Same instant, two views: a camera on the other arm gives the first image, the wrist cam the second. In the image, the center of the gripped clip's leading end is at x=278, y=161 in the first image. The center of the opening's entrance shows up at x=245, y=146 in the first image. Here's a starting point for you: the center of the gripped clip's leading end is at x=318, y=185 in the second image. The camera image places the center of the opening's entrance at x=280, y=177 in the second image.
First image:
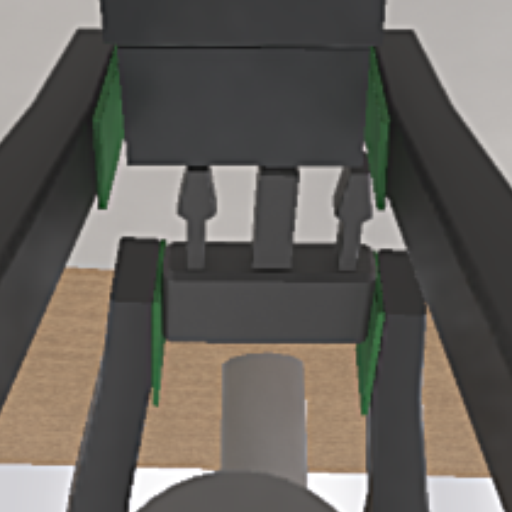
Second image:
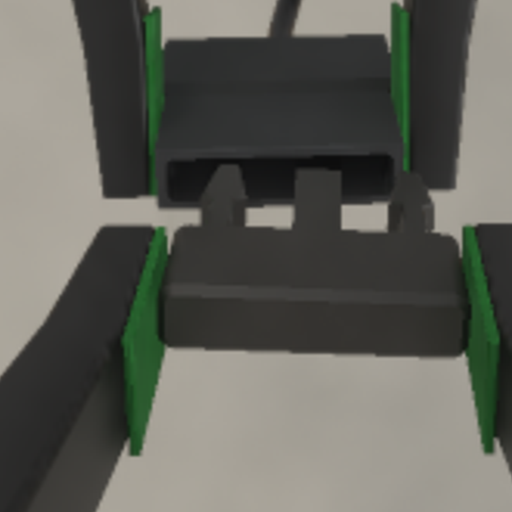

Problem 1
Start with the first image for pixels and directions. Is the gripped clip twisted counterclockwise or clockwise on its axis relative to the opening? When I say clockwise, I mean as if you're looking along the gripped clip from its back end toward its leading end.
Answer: Clockwise
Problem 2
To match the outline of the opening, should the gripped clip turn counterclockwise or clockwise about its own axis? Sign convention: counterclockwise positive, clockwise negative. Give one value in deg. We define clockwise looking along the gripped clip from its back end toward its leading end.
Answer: 3
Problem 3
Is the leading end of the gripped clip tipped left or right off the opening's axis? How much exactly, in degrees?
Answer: Right, 3°
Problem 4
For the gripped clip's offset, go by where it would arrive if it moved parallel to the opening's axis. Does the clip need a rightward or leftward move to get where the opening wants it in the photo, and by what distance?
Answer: Leftward, 5.2 mm
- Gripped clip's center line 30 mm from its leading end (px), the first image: x=267, y=294
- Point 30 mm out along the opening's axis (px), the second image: x=284, y=280
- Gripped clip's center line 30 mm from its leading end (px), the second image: x=314, y=291
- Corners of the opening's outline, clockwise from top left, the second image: x=164, y=159, x=394, y=153, x=394, y=195, x=167, y=202
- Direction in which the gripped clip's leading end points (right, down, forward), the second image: [0.00, -0.32, 0.95]
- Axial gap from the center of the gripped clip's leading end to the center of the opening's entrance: 3.0 mm
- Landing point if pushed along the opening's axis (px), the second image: x=317, y=176
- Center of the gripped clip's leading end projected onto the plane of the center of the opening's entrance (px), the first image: x=279, y=146
